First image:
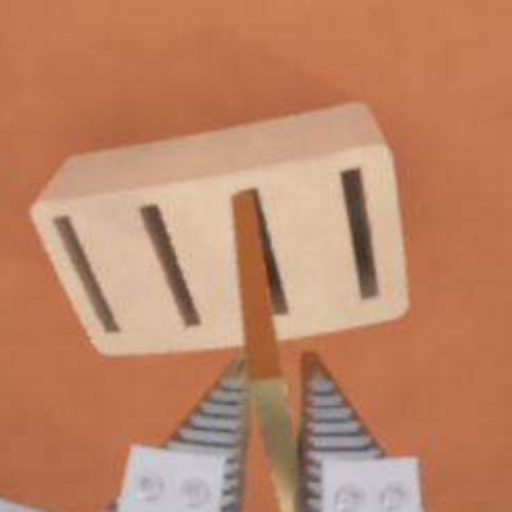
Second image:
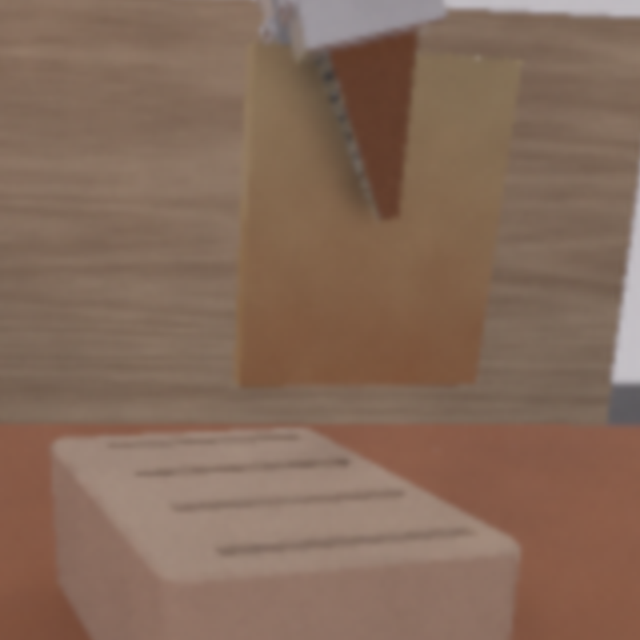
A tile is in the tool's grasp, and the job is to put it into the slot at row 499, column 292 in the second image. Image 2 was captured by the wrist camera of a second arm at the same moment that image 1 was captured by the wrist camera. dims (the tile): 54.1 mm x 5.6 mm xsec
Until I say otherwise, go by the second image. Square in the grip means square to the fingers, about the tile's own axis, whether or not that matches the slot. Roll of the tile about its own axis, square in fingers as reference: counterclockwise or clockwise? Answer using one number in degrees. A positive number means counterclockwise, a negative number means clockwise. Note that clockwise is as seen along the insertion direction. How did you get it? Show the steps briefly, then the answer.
Across its leading end, its midline runs from (236, 384) to (470, 381)
Square in the fingers, that would run from (233, 378) to (477, 387)
So it's rolled about 10° counterclockwise
Answer: +10
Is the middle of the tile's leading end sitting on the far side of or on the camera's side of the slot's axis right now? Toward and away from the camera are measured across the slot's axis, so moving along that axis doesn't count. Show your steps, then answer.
The second image: leading end at (356, 382), slot at (292, 499)
The first image: leading end at (256, 273), slot at (265, 258)
Let g be the gap along the axis, d the offset away from the second image's camera, and s the offset to the right in the second image
s ≈ 13.2 mm
In the second image it looks 25.6 mm out along the axis: 0.97 g + 0.25 d - 0.01 s = 25.6
In the first image it looks -2.5 mm across the axis (right is positive): -0.98 d + 0.18 s = -2.5
Solving: g = 25.2 mm, d = 5.0 mm
Answer: Far side
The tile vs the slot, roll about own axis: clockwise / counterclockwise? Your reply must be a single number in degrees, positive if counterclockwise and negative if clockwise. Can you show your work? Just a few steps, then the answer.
Across its leading end, its midline runs from (236, 384) to (470, 381)
Matched to the slot, that would run from (239, 386) to (466, 379)
So it's rolled about 4° clockwise
Answer: -4
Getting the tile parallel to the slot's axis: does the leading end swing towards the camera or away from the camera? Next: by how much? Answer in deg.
Towards, 6°
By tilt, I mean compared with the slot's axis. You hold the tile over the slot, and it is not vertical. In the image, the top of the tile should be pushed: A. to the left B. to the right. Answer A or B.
A
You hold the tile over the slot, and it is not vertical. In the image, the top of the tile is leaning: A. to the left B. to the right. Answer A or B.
B
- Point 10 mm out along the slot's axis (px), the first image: (265, 277)
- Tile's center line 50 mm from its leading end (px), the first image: (276, 411)
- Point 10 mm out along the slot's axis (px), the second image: (293, 454)
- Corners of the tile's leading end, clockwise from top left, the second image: (233, 380), (465, 378), (475, 385), (239, 387)
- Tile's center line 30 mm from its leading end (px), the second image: (370, 237)
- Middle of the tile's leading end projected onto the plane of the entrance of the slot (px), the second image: (351, 496)
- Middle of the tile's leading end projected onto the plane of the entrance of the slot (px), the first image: (257, 225)
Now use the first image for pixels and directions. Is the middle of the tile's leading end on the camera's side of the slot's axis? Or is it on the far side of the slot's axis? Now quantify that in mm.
Camera's side, 13.9 mm
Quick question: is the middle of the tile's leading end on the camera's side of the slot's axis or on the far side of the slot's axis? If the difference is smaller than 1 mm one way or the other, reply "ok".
Camera's side
